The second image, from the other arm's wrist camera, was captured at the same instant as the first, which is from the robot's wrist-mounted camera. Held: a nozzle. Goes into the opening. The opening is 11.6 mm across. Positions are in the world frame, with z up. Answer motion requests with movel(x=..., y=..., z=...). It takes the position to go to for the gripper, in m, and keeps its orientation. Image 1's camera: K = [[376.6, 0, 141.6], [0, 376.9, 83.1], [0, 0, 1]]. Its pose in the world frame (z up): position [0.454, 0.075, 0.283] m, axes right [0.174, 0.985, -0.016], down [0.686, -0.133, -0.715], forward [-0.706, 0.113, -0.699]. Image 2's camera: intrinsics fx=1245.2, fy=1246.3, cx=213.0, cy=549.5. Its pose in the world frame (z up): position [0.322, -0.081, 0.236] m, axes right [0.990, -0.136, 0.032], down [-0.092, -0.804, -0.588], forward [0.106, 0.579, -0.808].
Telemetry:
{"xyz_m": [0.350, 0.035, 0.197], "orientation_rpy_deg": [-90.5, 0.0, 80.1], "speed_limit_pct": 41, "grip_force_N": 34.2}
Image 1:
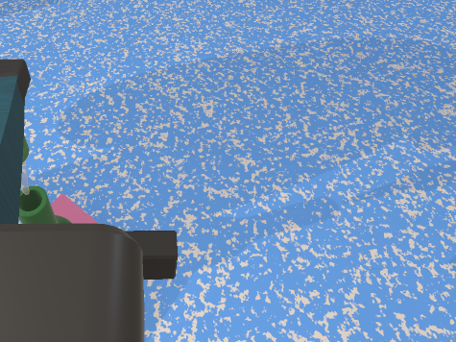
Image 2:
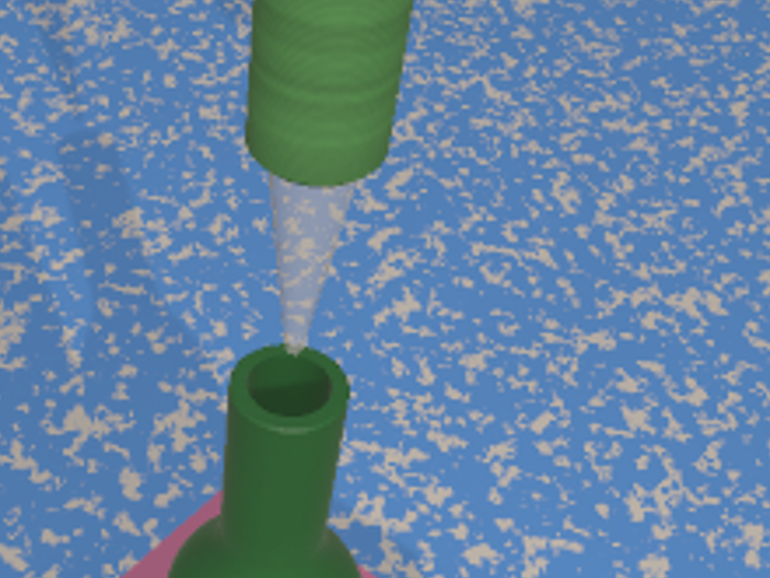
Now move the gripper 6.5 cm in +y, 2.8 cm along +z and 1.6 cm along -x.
movel(x=0.334, y=0.100, z=0.225)

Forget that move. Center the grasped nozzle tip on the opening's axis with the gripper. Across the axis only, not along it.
movel(x=0.350, y=0.035, z=0.197)
